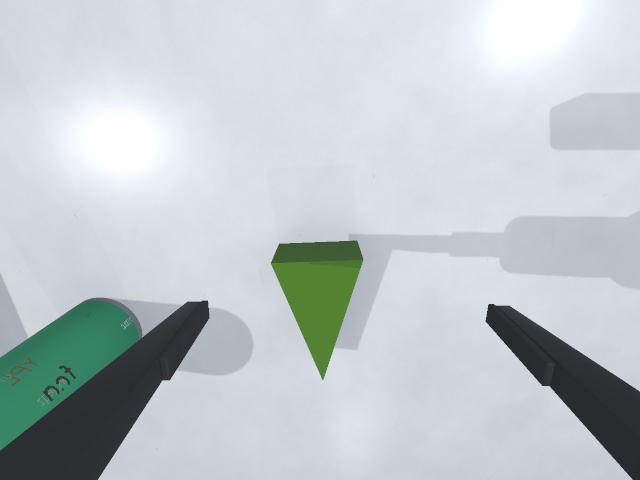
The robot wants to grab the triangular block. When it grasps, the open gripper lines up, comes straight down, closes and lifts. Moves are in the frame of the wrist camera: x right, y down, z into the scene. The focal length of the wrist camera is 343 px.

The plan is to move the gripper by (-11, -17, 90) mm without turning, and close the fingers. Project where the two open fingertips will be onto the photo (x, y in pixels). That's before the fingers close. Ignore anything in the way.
(237, 254) and (402, 256)

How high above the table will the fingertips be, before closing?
13 mm

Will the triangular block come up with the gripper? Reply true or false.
true

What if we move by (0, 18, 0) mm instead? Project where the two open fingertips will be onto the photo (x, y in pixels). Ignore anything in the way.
(209, 356) and (486, 360)

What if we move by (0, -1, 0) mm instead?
(209, 305) and (486, 309)

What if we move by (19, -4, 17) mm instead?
(266, 292) and (511, 296)
